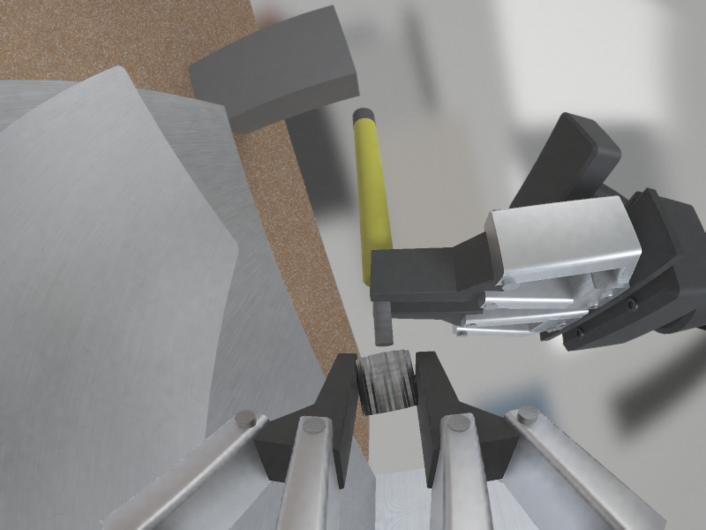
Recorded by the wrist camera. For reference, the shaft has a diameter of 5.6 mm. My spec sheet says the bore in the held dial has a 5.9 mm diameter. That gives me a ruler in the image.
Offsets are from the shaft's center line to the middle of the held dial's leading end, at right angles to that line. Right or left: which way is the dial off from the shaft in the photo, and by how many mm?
Left, 1.1 mm
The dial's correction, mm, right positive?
1.1 mm
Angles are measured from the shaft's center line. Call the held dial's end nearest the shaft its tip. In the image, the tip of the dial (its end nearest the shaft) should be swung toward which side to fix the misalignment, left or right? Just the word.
right
